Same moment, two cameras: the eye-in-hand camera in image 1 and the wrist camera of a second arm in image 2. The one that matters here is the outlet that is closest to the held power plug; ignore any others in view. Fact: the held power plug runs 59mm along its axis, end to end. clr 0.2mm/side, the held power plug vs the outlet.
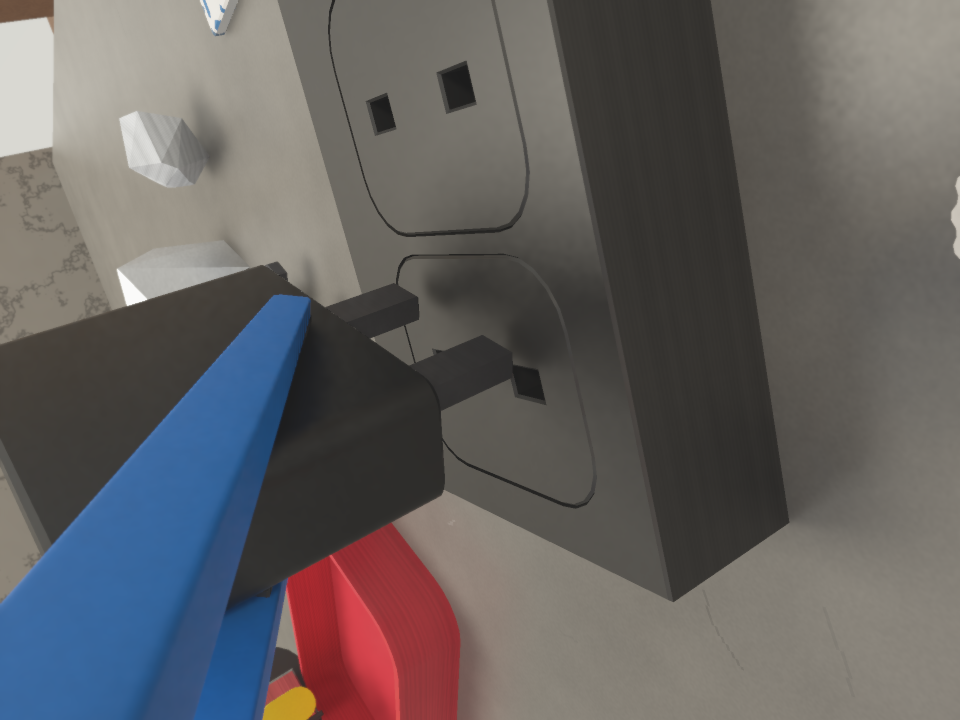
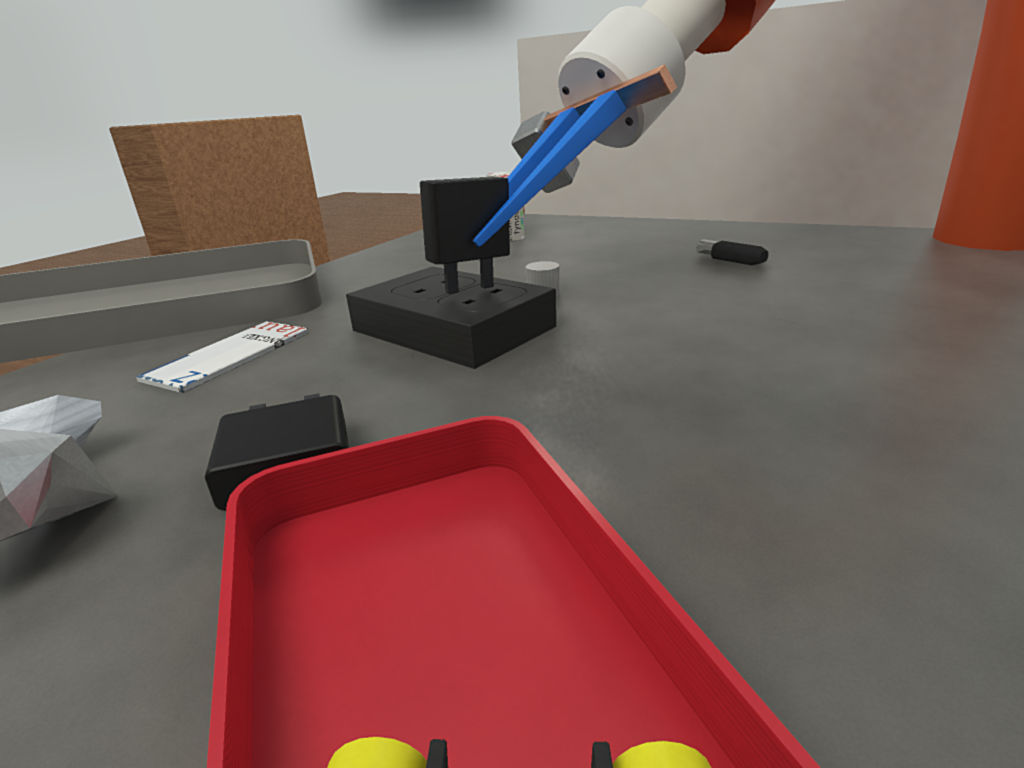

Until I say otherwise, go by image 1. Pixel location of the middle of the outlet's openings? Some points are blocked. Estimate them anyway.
x=483, y=374
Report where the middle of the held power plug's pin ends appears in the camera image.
x=451, y=325
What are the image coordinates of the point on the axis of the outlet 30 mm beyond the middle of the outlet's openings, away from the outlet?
x=298, y=453
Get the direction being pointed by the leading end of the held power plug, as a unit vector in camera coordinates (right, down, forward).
[0.78, -0.34, 0.52]
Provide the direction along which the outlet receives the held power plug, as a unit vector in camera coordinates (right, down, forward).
[0.82, -0.34, 0.47]
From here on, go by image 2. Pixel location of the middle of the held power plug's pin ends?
x=470, y=290
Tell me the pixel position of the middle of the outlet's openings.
x=482, y=296
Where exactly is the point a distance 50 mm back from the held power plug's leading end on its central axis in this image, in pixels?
x=465, y=196
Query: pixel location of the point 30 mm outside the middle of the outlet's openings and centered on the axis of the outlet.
x=478, y=241
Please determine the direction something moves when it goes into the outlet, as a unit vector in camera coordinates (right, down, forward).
[0.06, 0.90, 0.44]
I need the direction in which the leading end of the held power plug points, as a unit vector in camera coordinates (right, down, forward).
[0.02, 0.92, 0.40]
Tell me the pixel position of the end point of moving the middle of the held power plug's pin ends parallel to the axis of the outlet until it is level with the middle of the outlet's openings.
x=470, y=294
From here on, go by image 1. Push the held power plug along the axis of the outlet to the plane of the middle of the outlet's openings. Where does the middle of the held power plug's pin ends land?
x=466, y=320
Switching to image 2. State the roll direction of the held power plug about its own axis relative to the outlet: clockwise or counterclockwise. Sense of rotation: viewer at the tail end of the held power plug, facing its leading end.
clockwise
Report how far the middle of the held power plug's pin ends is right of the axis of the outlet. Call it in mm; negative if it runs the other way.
-7
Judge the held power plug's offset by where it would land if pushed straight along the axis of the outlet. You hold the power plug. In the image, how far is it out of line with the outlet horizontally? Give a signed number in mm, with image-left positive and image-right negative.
+7 mm
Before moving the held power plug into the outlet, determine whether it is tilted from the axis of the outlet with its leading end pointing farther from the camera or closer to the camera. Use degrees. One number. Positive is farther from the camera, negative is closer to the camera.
-2.8
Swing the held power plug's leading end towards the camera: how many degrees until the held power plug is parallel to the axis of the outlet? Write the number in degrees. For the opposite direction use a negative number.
-2.8
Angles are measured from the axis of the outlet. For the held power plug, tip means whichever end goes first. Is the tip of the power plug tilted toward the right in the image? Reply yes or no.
no
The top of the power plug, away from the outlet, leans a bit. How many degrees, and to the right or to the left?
2.5° to the right
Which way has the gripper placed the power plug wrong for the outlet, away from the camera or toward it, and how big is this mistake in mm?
Away from the camera, 5 mm.
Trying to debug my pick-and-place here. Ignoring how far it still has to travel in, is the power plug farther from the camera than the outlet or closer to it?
Farther
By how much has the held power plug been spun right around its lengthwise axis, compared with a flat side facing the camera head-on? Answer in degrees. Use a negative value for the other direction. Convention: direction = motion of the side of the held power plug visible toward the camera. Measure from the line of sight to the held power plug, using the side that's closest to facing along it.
+26.1
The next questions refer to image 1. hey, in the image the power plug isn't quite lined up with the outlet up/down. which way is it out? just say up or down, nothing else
up
